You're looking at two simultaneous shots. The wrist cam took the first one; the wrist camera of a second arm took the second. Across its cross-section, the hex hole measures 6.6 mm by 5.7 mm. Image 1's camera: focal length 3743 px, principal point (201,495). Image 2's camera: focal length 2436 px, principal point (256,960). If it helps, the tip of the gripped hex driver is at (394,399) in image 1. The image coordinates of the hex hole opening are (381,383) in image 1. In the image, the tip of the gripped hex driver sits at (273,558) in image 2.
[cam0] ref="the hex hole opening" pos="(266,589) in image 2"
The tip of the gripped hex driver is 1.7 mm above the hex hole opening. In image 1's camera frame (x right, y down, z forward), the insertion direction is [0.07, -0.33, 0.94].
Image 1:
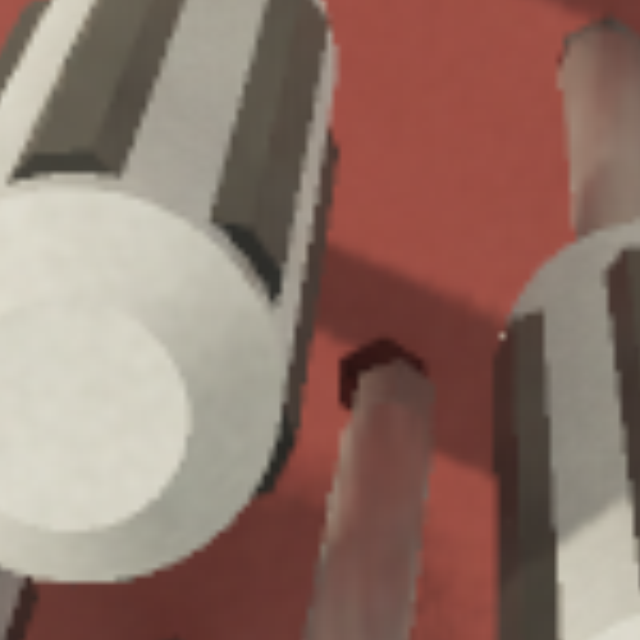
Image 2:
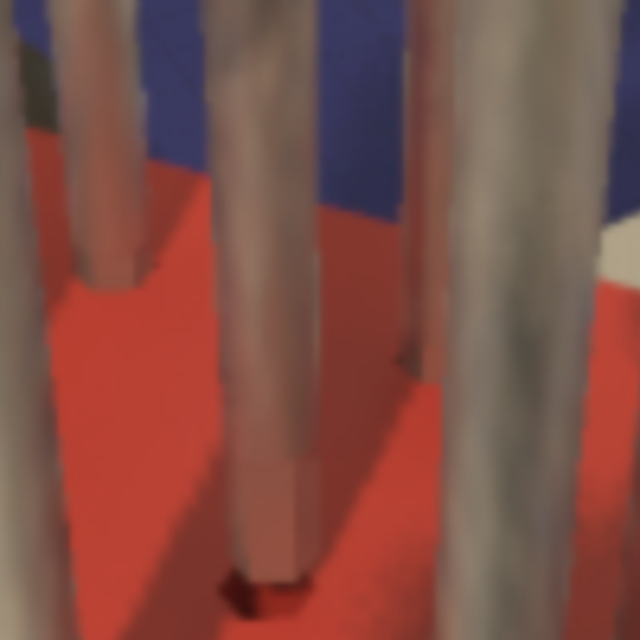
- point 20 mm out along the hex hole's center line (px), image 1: (373,480)
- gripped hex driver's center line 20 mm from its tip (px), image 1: (379,497)
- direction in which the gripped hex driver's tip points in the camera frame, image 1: [0.10, -0.33, 0.94]
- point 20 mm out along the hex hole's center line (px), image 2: (258,321)
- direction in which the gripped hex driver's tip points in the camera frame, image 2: [0.02, 0.62, 0.78]
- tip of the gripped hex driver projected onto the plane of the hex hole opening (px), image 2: (274,578)
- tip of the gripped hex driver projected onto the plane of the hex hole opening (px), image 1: (395,391)

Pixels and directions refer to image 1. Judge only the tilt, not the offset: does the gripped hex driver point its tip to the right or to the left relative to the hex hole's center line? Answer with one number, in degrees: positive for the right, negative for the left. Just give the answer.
2

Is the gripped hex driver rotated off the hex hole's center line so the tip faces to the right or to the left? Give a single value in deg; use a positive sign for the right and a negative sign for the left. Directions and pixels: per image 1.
2

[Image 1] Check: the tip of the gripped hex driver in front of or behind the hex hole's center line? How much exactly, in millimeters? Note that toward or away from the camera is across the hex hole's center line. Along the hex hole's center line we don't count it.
0.5 mm behind

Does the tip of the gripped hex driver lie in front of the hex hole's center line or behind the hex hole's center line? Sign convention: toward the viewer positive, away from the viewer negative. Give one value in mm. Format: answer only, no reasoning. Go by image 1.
-0.5

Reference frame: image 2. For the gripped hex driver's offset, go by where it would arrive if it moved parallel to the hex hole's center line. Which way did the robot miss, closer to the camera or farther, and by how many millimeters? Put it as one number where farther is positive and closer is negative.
+1.0 mm

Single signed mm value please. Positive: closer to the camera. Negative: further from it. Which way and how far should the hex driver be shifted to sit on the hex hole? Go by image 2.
1.0
